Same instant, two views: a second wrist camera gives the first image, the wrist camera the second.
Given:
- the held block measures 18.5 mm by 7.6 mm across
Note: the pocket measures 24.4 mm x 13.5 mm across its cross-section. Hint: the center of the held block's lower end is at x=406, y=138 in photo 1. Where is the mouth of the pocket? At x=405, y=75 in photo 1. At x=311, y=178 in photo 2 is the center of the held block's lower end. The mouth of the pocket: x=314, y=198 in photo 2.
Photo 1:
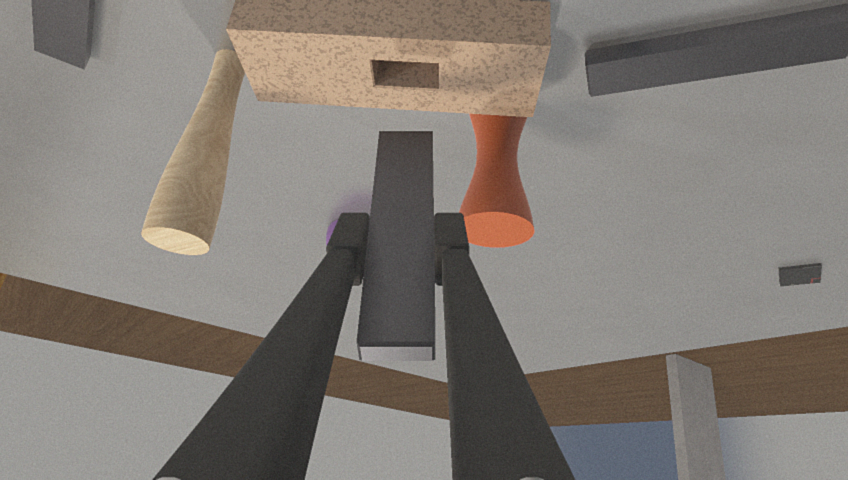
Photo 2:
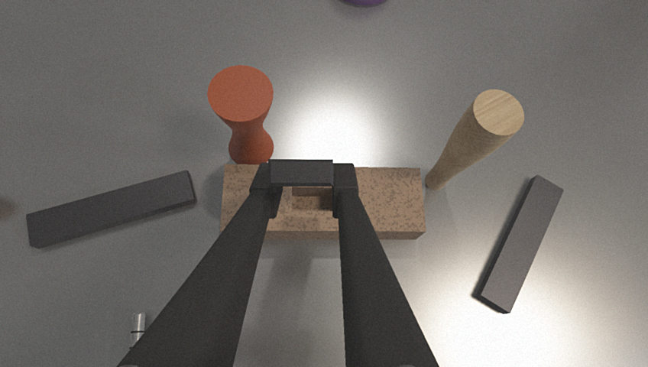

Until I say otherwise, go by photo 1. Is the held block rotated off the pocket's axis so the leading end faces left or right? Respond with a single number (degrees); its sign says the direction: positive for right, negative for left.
-2
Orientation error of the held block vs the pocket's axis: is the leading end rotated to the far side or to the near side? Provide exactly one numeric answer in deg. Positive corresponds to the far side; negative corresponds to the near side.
20
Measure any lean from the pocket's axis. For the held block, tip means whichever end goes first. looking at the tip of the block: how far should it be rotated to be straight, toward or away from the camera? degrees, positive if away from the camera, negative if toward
-20°
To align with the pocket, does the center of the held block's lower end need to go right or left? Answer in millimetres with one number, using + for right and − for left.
-3.0
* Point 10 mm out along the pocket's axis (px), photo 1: x=403, y=97
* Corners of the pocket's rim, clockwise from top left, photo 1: x=371, y=60, x=438, y=64, x=438, y=90, x=374, y=86
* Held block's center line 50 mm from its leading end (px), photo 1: x=401, y=239
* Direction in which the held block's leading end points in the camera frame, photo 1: [0.00, -0.71, 0.71]
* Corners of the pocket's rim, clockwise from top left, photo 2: x=292, y=186, x=335, y=187, x=336, y=210, x=291, y=210
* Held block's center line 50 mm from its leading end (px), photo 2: x=306, y=176
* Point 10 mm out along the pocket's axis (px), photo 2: x=315, y=192
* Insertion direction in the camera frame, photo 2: [-0.08, 0.34, 0.94]
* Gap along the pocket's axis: 27.0 mm
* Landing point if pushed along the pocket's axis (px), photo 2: x=309, y=196
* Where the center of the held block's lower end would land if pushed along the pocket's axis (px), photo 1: x=413, y=78
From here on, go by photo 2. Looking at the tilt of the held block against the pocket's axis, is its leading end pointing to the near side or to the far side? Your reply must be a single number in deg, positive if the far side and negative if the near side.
20
